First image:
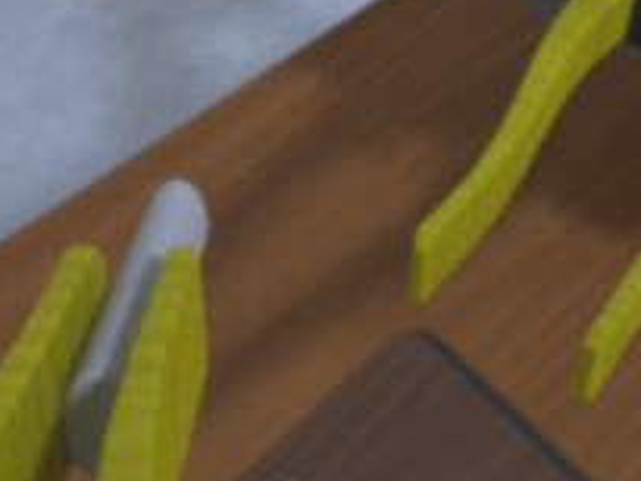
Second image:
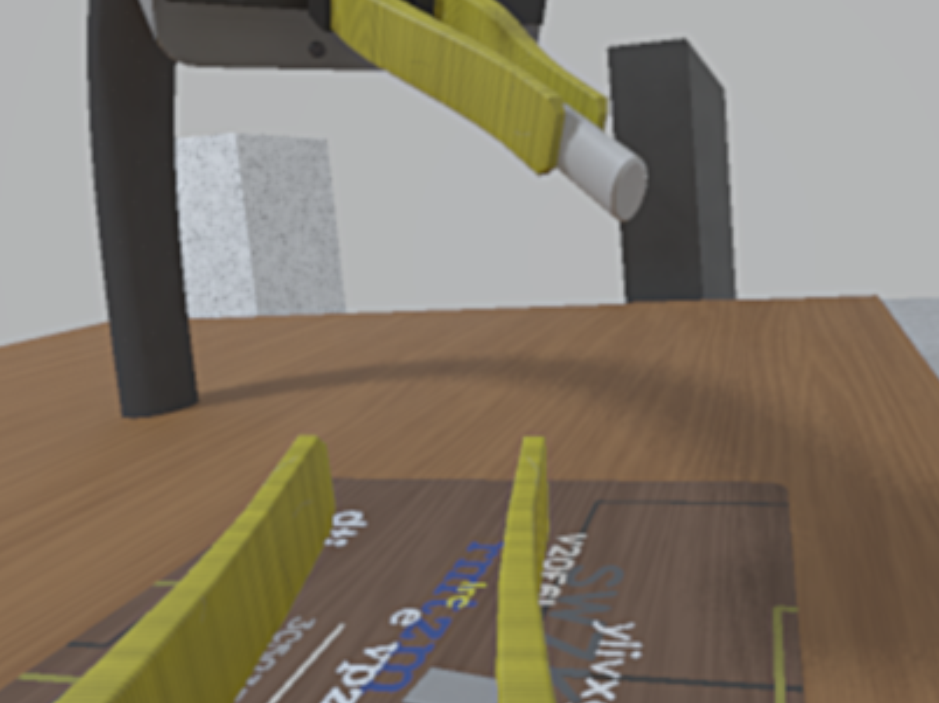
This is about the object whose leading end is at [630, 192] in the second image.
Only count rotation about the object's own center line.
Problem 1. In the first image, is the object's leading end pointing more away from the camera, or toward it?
away

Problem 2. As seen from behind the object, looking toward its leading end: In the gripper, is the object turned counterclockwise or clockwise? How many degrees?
clockwise, 3.7 degrees

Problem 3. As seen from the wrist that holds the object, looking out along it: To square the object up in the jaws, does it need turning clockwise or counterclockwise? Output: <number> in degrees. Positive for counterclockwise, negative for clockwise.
3.7

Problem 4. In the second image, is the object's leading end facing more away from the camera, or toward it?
toward
